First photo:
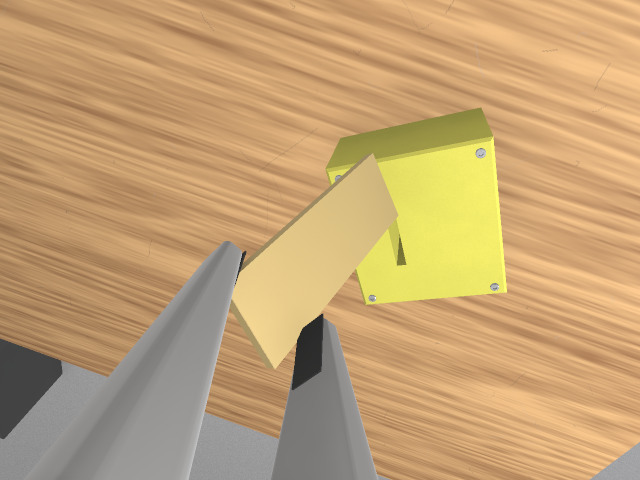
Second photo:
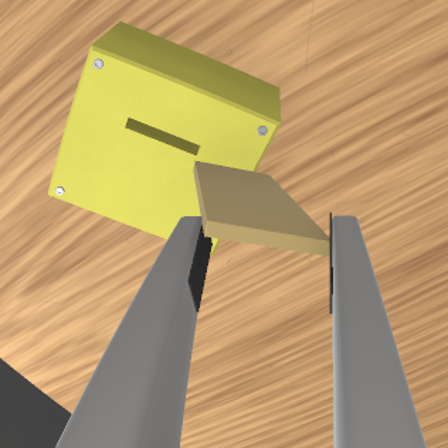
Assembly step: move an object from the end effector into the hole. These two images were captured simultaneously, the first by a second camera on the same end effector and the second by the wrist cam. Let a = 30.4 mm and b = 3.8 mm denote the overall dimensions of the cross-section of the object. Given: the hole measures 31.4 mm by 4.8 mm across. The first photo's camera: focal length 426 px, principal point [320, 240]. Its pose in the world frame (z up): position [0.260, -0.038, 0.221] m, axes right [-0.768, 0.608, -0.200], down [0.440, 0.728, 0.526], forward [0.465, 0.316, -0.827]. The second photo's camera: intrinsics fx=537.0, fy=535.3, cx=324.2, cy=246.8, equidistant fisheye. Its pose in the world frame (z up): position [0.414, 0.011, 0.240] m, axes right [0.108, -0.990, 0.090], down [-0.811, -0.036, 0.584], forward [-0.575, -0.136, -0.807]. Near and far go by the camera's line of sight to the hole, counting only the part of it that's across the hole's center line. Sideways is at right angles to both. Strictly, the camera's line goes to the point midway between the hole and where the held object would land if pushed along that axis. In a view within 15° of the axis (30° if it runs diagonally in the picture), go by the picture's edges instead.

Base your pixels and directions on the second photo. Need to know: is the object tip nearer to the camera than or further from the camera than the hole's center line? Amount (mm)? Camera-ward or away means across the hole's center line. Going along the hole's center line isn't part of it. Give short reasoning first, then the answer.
The second photo: tip at [231, 172], hole at [162, 136]
The first photo: tip at [382, 185], hole at [395, 238]
Let g be the gap along the axis, d the offset away from the second photo's camera, and s the offset to the right in the second photo
s ≈ 30.3 mm
In the second photo it looks 2.5 mm out along the axis: 0.44 g + 0.89 d - 0.14 s = 2.5
In the first photo it looks -22.4 mm out along the axis: 0.53 g - 0.34 d - 0.78 s = -22.4
Solving: g = 5.5 mm, d = 4.9 mm
Answer: further, 4.9 mm

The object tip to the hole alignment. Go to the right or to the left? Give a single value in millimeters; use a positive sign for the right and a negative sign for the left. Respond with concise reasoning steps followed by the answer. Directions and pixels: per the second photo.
Tip at [231, 172], hole at [162, 136]
Gap along the axis ≈ 5.6 mm
Pushed straight in, it lands at [232, 165]
Its miss has a component of 74.9 px to the right
Scale that way ≈ 2.47 px/mm
Offset = 74.9 / 2.47 = 30.3 mm
Answer: -30.3

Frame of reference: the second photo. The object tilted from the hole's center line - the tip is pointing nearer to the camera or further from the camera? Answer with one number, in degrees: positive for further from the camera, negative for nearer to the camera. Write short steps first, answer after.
Tip at [231, 172]
50 mm back along its center line: [247, 199]
If it were straight, that would be at [222, 245]
The difference has a component of 45.4 px nearer to the camera
At about 2.69 px/mm, that's 45.4 / 2.69 = 16.9 mm
Its back end leans asin(16.9 / 50) = 20° that way, so its tip points further from the camera
Answer: +20

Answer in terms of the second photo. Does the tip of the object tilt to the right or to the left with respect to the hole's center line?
left

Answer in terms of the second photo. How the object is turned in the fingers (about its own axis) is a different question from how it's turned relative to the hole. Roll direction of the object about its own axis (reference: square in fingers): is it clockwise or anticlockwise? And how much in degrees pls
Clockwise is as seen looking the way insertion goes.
clockwise, 14°

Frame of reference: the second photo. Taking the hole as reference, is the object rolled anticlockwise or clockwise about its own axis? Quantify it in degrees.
anticlockwise, 11°

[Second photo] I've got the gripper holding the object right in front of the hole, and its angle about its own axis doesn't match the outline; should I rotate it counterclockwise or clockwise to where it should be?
Rotate it 11° clockwise.
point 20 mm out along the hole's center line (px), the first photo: [393, 262]
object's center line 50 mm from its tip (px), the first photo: [324, 247]
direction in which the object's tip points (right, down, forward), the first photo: [0.52, -0.53, 0.68]
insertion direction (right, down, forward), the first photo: [0.20, -0.53, 0.83]
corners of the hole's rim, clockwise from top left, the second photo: [128, 117], [200, 146], [196, 155], [124, 127]
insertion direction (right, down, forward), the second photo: [-0.09, -0.58, 0.81]
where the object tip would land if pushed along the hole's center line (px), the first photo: [383, 180]

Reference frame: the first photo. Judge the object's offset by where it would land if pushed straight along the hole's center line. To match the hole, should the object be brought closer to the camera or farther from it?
Farther

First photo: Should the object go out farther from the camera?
Yes
